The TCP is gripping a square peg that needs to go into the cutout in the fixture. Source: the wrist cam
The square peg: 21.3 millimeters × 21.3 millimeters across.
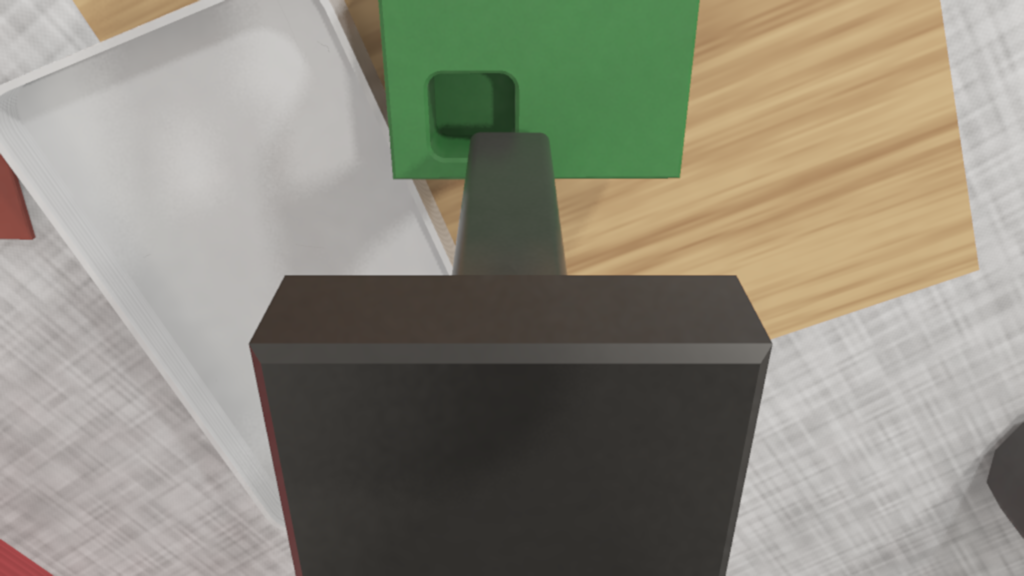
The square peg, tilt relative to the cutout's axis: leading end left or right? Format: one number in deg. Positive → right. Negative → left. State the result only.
0
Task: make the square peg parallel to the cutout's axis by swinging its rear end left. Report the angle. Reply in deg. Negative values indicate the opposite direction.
0
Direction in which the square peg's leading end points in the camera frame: [0.00, -0.49, 0.87]
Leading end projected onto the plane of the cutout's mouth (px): (509, 154)
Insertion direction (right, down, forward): [0.00, -0.48, 0.88]
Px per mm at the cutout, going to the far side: 3.5
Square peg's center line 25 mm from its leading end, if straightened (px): (510, 206)
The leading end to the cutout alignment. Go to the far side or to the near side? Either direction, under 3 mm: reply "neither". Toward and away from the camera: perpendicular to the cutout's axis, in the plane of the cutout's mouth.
Near side
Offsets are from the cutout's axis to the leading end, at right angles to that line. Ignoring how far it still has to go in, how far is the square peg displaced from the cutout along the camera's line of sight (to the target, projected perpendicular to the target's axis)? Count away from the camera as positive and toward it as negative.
+9.8 mm
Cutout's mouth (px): (472, 117)
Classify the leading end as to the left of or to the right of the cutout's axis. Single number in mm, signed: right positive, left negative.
11.2
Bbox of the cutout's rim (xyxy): [426, 74, 515, 159]
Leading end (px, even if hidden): (509, 169)
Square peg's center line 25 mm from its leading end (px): (509, 206)
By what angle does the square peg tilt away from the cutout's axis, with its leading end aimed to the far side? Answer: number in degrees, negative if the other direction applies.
0
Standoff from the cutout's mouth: 12.0 mm
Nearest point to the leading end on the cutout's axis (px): (470, 131)
